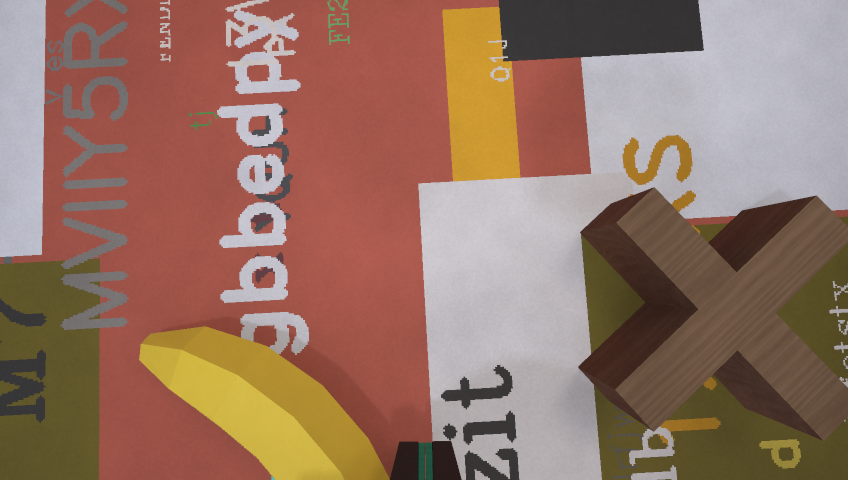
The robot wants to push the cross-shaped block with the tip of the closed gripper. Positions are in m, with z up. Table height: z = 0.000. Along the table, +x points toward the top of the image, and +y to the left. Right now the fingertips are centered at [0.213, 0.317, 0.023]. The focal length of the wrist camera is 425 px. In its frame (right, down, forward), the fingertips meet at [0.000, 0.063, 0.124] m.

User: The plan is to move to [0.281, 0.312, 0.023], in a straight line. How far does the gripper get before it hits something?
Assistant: All the way

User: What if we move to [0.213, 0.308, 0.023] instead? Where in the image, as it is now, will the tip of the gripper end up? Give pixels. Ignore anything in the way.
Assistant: [457, 454]

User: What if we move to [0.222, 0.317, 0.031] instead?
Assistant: [425, 433]
